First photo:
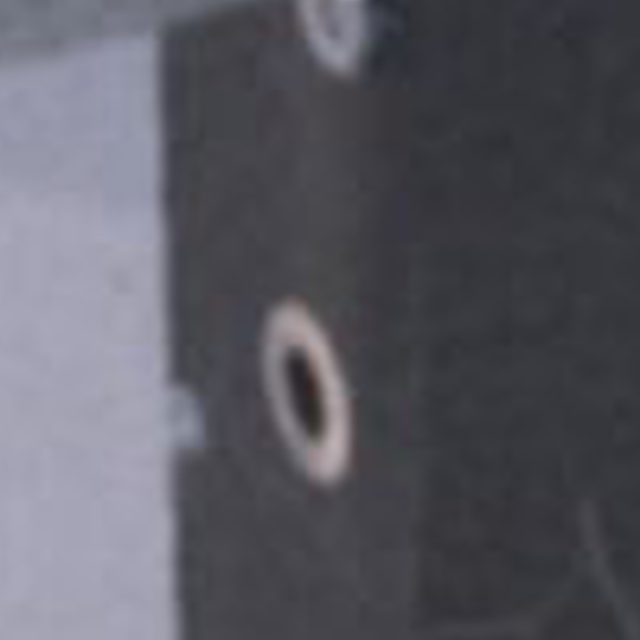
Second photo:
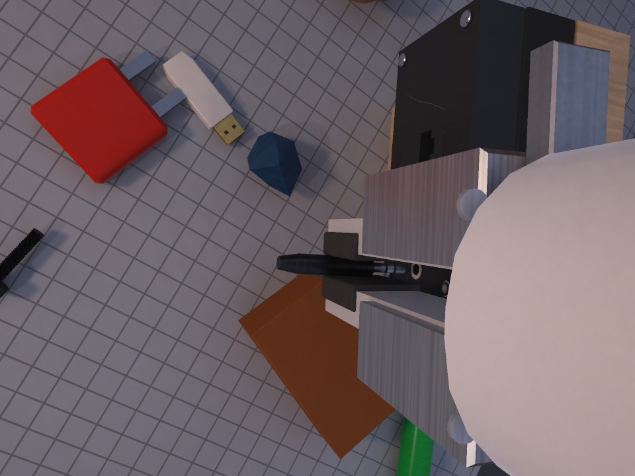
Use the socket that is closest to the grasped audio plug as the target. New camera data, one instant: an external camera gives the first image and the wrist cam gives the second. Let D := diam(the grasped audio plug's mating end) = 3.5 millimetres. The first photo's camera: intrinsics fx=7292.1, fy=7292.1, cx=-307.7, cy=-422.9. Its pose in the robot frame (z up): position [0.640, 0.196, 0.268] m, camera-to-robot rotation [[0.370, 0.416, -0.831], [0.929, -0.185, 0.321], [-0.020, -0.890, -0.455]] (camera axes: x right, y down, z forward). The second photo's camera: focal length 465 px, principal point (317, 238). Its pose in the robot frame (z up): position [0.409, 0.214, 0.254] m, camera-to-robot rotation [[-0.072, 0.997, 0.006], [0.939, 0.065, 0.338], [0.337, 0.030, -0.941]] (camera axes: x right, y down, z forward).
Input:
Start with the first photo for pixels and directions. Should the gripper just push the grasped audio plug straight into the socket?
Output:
Yes. It's lined up and straight, so slide it straight in.
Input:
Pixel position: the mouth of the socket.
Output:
(306, 392)
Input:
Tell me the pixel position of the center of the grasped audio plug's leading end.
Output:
(194, 420)
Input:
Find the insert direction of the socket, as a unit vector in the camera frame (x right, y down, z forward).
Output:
[0.93, -0.19, 0.32]
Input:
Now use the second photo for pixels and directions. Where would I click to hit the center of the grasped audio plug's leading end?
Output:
(404, 268)
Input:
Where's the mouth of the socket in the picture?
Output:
(416, 269)
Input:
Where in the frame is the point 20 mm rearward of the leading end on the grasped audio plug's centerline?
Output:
(354, 266)
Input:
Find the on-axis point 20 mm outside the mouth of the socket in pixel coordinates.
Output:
(367, 267)
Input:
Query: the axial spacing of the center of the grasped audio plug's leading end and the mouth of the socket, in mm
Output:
5.0
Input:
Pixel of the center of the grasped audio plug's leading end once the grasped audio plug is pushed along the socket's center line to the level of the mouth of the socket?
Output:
(416, 269)
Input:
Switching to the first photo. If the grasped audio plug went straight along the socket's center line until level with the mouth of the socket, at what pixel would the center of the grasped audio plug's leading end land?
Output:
(306, 392)
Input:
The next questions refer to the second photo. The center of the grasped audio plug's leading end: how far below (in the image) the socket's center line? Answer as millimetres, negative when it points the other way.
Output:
0.0
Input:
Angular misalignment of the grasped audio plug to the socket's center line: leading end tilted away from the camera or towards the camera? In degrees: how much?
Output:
0 degrees
